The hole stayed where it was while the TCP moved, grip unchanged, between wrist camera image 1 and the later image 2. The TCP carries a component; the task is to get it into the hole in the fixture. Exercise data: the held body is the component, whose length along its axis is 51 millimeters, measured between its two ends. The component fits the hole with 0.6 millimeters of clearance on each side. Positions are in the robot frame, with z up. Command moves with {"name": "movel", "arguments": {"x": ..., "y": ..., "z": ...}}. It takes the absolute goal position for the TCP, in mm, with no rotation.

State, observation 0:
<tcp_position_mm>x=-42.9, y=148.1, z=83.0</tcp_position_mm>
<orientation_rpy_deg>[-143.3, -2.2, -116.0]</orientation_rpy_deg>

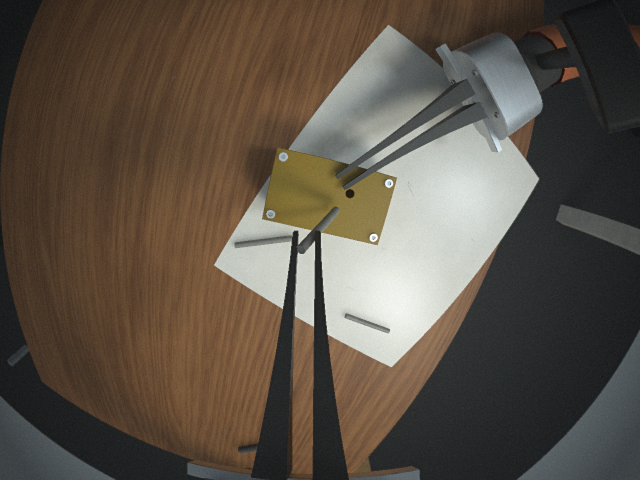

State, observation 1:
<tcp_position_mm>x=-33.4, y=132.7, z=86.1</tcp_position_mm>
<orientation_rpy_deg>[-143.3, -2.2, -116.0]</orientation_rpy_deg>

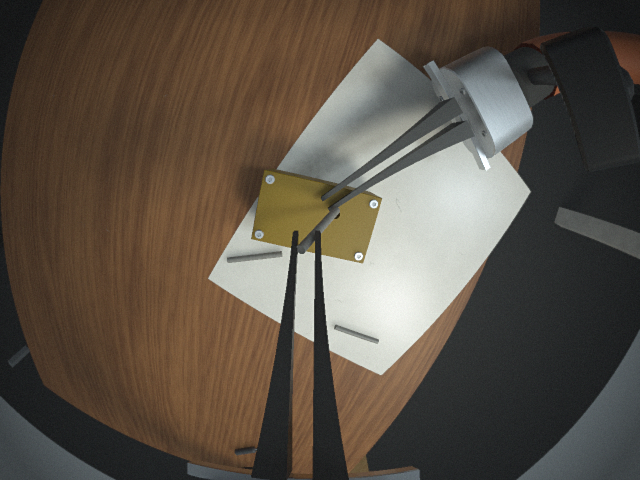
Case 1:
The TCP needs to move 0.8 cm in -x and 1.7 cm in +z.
{"name": "movel", "arguments": {"x": -41.4, "y": 132.7, "z": 103.1}}
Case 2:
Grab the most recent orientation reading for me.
[-143.3, -2.2, -116.0]
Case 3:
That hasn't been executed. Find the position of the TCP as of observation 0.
x=-42.9, y=148.1, z=83.0
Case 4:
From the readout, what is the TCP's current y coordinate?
132.7 mm
